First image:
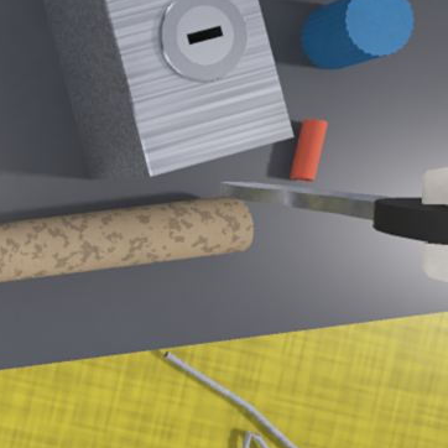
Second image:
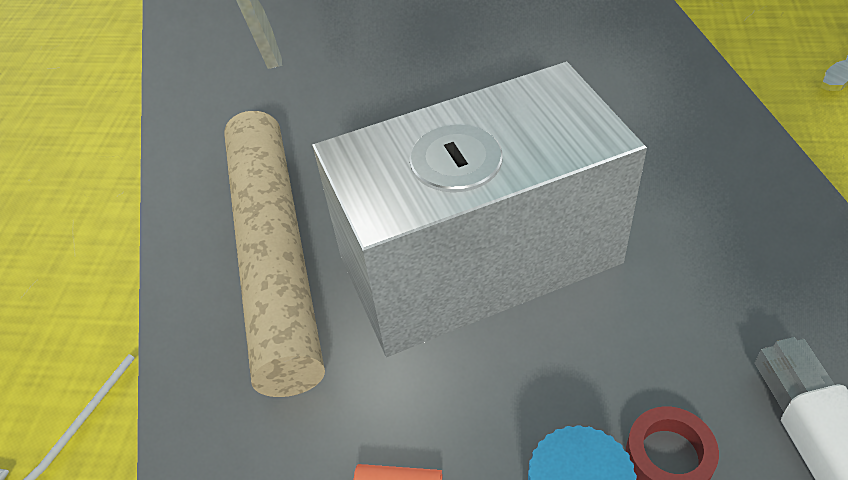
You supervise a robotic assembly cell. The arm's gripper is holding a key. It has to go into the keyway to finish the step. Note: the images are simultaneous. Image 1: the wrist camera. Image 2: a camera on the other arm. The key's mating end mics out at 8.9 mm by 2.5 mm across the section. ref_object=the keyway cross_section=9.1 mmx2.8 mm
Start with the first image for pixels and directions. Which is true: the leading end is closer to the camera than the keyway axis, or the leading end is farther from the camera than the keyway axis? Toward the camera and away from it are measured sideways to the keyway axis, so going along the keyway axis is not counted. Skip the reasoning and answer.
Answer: Closer
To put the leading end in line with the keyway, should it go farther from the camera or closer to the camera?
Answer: Farther
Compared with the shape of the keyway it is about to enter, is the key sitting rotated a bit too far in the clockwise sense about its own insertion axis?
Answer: Yes
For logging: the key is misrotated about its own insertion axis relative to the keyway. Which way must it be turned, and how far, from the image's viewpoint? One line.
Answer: counterclockwise 14.5 degrees
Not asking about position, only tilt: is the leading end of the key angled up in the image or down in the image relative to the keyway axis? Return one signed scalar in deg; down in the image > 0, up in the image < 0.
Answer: -7.6
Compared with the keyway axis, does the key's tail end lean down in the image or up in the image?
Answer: Down
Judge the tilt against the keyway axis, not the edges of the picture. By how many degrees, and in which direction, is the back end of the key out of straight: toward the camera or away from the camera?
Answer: 6.9°, away from the camera
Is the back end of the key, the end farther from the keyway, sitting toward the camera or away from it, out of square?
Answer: Away from it
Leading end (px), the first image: (225, 188)
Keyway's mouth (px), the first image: (204, 35)
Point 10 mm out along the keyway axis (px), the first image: (228, 22)
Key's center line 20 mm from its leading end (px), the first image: (314, 199)
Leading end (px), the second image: (276, 62)
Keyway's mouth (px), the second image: (455, 154)
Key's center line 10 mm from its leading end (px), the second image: (262, 30)
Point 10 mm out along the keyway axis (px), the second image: (453, 123)
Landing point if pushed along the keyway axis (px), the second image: (299, 147)
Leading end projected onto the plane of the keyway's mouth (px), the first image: (164, 188)
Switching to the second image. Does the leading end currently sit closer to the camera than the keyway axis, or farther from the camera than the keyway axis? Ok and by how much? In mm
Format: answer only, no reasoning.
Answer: 11 mm farther
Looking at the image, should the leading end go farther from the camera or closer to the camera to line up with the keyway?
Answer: Closer
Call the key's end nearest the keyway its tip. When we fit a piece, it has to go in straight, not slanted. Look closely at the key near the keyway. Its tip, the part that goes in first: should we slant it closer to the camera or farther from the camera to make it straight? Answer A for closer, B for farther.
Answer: A
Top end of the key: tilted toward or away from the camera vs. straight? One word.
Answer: toward
